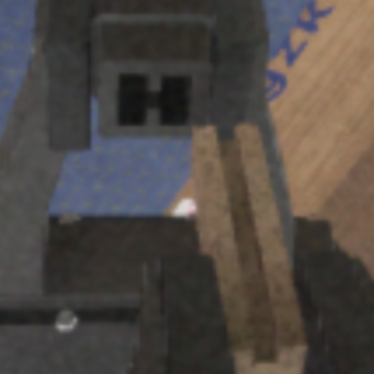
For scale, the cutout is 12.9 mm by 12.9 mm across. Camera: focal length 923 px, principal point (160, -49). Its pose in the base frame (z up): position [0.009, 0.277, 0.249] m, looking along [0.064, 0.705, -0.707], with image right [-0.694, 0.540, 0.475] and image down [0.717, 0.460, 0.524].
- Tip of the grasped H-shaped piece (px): (223, 147)
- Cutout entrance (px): (153, 101)
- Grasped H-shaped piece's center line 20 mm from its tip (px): (240, 242)
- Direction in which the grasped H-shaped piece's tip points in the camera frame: [-0.09, -0.60, 0.79]
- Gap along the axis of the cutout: 5 mm
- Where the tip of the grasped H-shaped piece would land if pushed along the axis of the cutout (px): (220, 127)
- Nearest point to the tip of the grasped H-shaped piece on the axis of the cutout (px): (154, 121)
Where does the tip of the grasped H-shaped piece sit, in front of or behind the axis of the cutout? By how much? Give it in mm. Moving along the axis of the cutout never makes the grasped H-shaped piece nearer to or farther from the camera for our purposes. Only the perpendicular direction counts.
8 mm behind
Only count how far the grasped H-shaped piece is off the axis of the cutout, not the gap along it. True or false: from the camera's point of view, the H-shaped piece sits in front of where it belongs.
False
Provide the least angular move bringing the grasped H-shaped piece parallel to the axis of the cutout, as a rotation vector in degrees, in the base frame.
[2, 2, 0]
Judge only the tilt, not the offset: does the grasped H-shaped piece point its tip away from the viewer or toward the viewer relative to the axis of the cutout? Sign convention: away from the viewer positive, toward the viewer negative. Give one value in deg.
-0.3
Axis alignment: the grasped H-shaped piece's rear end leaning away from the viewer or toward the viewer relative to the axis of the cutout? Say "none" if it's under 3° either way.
none
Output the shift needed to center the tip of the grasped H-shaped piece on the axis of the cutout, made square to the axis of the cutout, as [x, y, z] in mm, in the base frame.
[4.2, -12.6, -5.3]
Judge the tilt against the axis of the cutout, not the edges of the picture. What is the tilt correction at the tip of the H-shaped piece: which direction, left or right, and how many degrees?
Right, 2.4°
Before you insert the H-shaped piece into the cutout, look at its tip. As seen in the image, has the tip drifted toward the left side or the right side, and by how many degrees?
The left side, 2.4 degrees
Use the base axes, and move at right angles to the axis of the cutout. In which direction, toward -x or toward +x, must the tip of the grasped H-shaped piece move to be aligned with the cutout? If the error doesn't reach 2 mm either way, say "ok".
+x
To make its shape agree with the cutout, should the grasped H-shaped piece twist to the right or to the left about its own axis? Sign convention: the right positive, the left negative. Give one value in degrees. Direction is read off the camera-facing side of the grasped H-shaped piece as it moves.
1.9
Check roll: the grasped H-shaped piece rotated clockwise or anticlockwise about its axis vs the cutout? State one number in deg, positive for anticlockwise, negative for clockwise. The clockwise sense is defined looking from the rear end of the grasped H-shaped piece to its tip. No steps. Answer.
1.9
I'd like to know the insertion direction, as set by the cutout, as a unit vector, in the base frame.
[-0.35, 0.26, -0.90]
